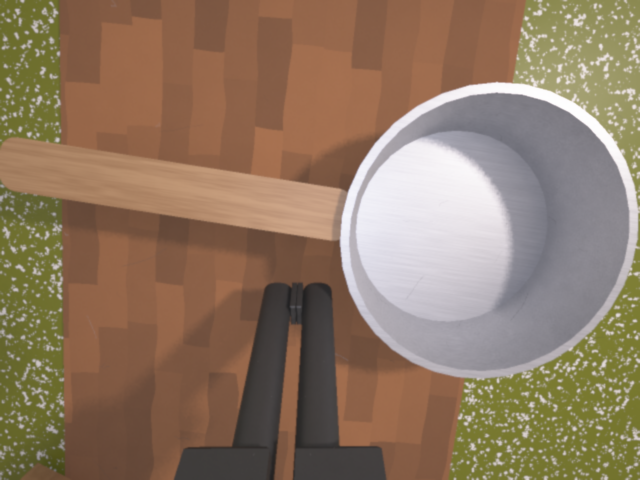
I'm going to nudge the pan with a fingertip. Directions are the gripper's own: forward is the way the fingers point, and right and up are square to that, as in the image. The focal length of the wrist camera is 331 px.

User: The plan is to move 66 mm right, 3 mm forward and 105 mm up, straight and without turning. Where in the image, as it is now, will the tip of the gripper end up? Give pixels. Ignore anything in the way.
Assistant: (495, 33)

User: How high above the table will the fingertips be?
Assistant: 65 mm

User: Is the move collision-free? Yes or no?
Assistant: No

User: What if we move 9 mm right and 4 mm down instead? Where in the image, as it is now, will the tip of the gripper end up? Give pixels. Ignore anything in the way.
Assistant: (317, 296)

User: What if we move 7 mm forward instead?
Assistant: (298, 280)
